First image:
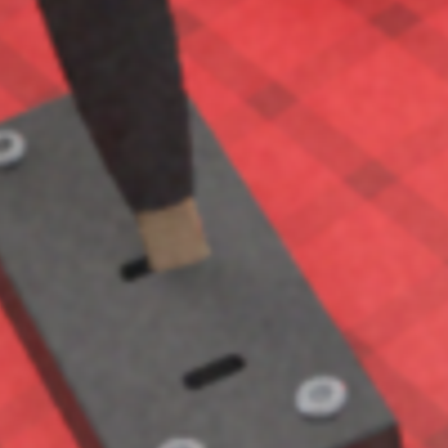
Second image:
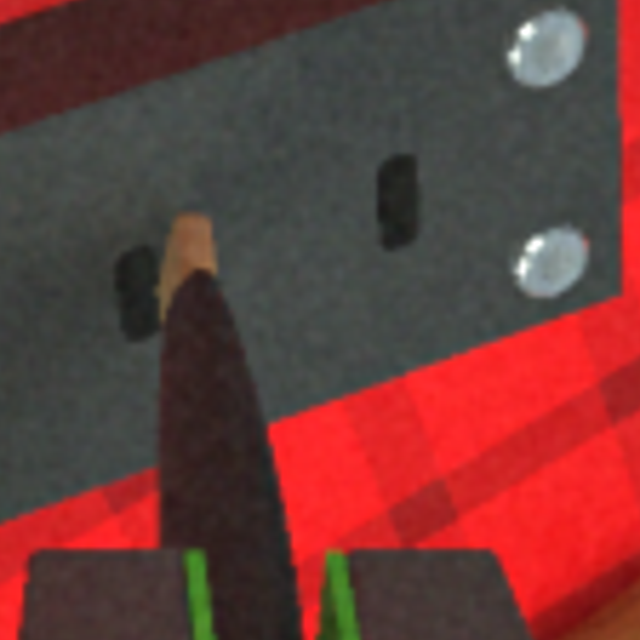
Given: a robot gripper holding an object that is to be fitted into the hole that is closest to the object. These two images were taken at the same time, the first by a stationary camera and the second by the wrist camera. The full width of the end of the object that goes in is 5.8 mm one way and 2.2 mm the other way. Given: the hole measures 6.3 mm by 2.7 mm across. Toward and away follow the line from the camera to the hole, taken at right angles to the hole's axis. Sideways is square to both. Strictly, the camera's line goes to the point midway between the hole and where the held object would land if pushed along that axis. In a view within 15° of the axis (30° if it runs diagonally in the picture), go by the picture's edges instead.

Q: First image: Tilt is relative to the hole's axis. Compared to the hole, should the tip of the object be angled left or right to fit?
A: Left.
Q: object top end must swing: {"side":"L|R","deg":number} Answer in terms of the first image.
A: {"side":"R","deg":4}
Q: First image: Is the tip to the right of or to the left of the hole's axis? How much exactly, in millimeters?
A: right, 3.0 mm
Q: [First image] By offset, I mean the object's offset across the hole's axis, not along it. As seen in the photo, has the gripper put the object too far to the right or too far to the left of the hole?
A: It has put it too far to the right.
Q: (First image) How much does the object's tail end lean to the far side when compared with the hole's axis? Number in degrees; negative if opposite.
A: 20
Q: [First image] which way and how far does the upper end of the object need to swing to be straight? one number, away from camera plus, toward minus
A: -20°
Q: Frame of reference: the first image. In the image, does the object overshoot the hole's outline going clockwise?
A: Yes.
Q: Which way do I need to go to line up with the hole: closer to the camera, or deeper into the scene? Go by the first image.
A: Deeper into the scene.
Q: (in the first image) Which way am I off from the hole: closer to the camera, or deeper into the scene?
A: Closer to the camera.
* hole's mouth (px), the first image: [149, 264]
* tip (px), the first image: [179, 261]
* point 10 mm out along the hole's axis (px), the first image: [133, 190]
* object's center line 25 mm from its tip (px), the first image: [112, 30]
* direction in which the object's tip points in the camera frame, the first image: [0.25, 0.94, 0.23]
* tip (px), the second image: [183, 255]
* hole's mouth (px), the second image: [138, 295]
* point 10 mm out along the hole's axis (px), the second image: [212, 383]
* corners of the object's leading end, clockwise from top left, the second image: [174, 209], [212, 214], [192, 300], [155, 296]
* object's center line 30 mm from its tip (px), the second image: [226, 589]
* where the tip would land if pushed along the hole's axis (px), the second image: [174, 245]
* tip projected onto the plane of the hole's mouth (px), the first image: [181, 270]
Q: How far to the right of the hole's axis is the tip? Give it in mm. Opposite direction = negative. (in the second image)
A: 3.4
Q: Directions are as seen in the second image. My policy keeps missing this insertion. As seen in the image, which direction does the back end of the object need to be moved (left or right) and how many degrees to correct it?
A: Right, 18 degrees
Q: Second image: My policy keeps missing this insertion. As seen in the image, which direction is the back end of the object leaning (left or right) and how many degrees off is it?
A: Left, 18 degrees
